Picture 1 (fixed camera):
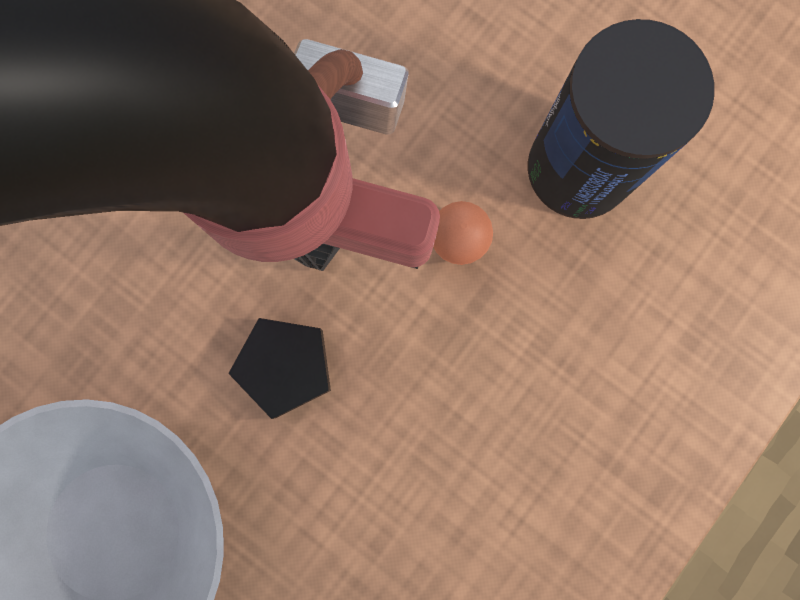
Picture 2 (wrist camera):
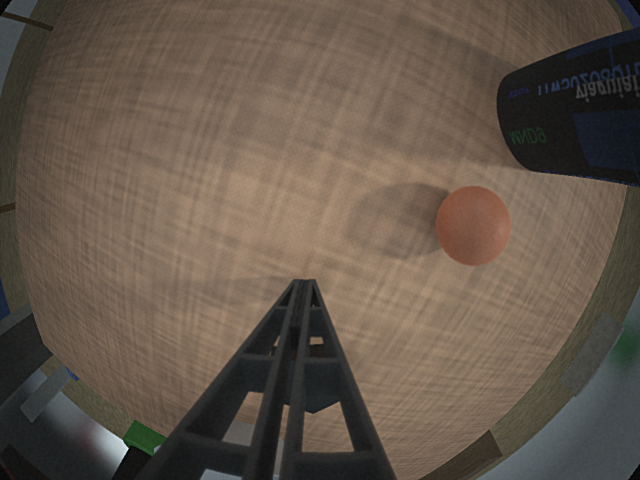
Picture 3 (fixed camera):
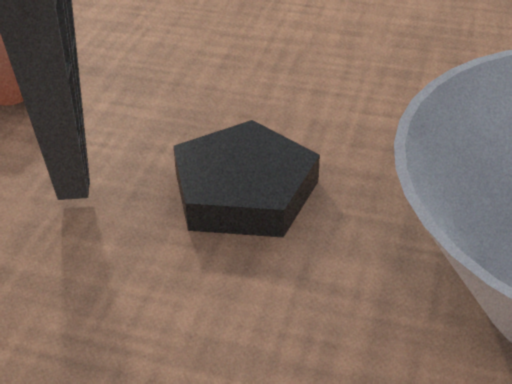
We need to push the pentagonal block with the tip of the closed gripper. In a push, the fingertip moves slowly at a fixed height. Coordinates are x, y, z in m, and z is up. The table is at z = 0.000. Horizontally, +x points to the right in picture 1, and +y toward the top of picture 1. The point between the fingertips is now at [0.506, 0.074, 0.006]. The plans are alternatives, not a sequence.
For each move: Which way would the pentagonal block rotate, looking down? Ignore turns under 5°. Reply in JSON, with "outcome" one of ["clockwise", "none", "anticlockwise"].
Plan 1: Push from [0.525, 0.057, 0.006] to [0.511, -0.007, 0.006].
{"outcome": "clockwise"}
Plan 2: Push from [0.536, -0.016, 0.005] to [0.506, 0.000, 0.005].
{"outcome": "none"}
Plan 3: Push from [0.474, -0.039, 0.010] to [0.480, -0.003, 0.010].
{"outcome": "none"}
